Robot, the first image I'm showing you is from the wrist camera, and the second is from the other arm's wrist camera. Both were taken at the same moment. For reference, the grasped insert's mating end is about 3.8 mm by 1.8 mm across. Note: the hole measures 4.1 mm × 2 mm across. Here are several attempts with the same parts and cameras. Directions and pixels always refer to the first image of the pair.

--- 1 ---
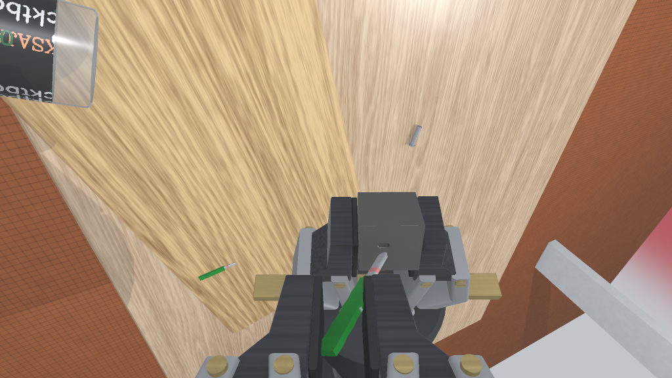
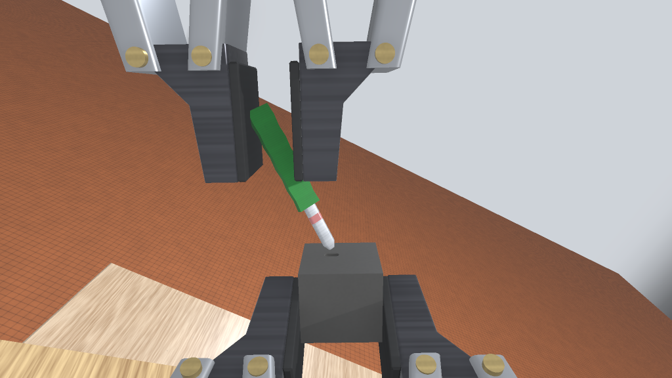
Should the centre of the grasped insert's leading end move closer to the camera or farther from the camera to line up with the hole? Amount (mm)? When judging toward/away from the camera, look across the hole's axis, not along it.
Closer, 1.2 mm
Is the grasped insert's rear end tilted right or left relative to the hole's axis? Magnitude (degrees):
Left, 25 deg

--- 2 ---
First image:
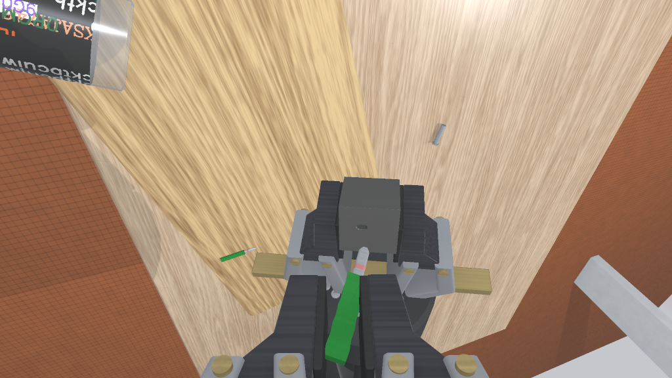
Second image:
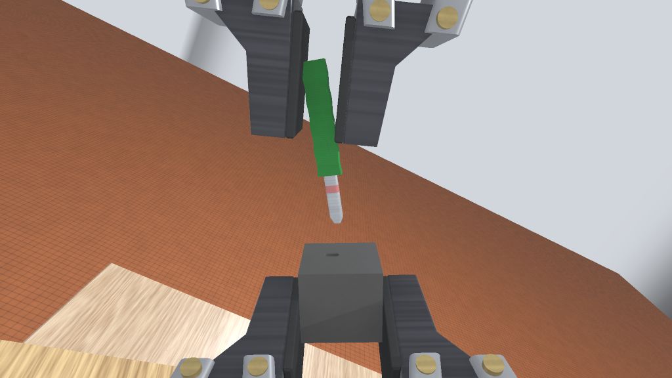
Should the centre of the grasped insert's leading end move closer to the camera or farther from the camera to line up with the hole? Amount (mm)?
Closer, 1.0 mm
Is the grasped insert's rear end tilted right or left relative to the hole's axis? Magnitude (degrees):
Left, 7 deg

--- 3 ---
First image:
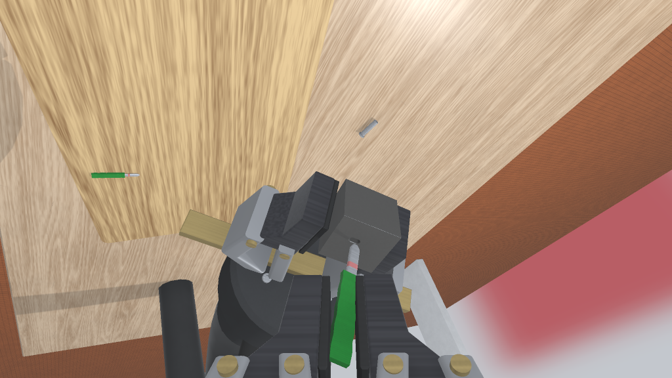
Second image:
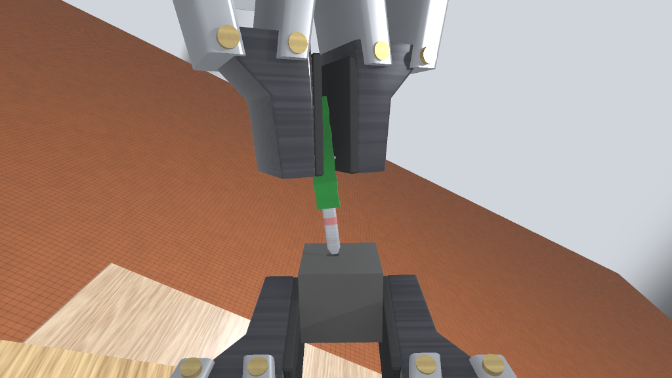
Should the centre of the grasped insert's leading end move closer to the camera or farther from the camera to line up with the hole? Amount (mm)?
Closer, 1.4 mm
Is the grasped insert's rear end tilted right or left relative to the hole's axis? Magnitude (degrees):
Left, 5 deg

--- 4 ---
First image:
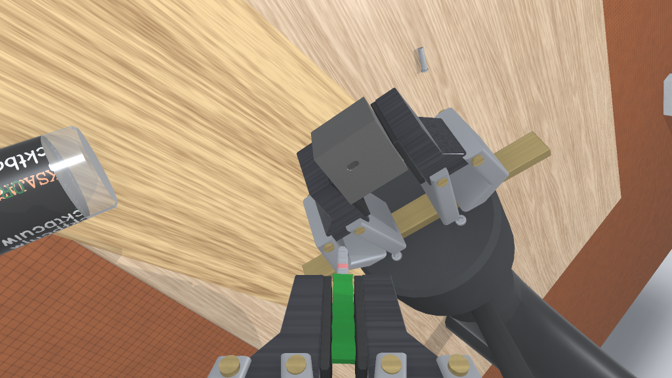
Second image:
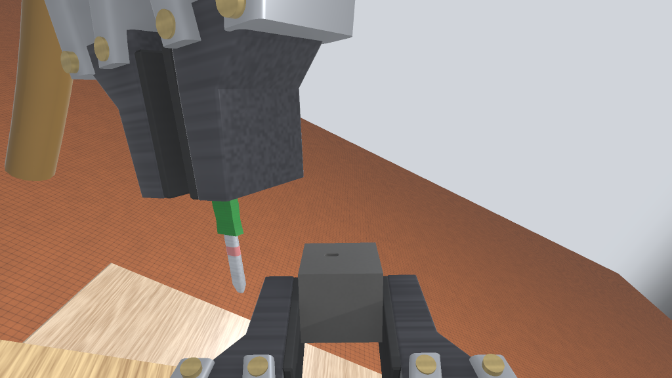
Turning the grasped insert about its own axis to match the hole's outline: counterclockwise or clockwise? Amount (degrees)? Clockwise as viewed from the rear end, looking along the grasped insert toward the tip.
Counterclockwise, 37 deg
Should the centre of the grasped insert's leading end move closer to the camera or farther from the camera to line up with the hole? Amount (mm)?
Closer, 31.4 mm
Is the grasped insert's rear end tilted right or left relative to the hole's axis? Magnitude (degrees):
Left, 6 deg
